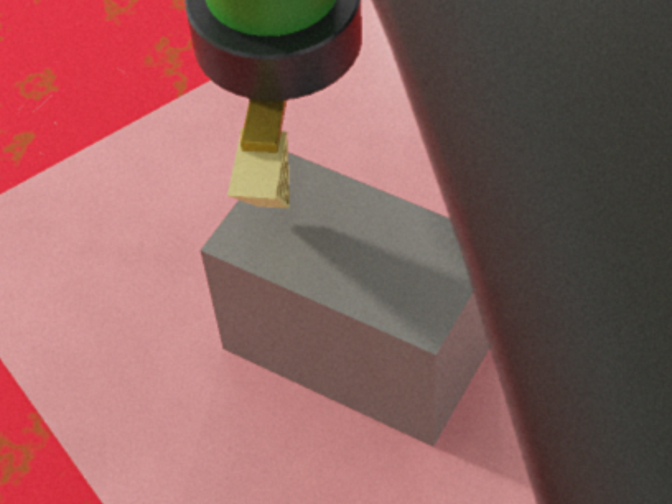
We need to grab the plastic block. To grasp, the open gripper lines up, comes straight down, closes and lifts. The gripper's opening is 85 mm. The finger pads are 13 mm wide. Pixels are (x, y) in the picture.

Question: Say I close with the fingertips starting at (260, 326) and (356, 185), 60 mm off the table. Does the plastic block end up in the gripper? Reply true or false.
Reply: true
